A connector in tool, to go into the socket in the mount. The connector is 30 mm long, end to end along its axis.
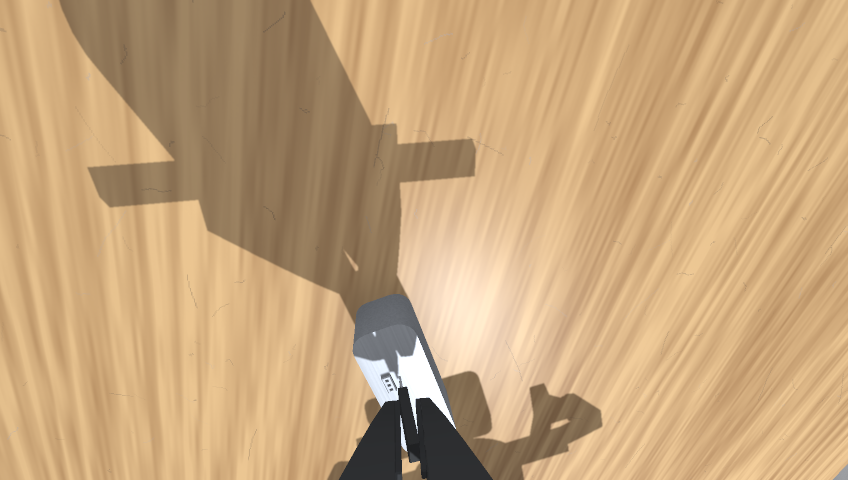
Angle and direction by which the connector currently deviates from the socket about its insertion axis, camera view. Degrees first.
17° clockwise
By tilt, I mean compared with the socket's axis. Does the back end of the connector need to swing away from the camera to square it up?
Yes
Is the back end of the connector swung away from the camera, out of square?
No
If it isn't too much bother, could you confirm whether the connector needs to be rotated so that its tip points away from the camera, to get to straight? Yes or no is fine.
No
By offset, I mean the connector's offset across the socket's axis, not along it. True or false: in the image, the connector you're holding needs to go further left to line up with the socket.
True
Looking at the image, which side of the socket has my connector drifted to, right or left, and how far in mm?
Right, 4.4 mm
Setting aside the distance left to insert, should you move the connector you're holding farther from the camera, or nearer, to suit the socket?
Farther
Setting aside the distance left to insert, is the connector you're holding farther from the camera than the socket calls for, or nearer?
Nearer
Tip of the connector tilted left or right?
Left
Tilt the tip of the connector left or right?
Right
